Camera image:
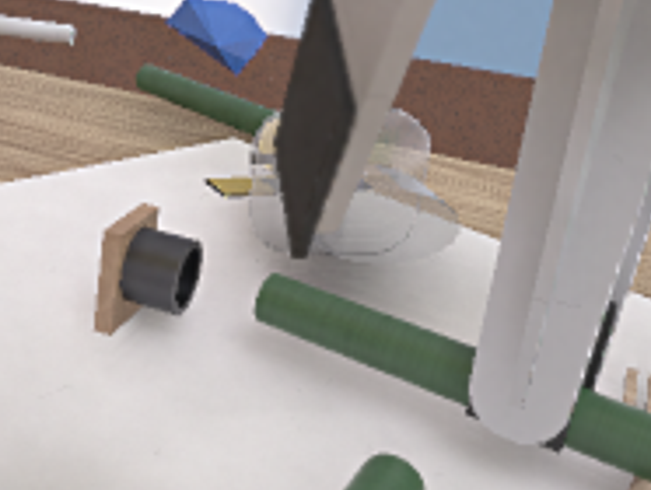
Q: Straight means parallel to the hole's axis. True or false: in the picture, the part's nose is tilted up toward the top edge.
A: True

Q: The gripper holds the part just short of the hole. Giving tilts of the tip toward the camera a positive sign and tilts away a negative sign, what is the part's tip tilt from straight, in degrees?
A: -11°

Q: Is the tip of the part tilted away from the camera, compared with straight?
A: Yes
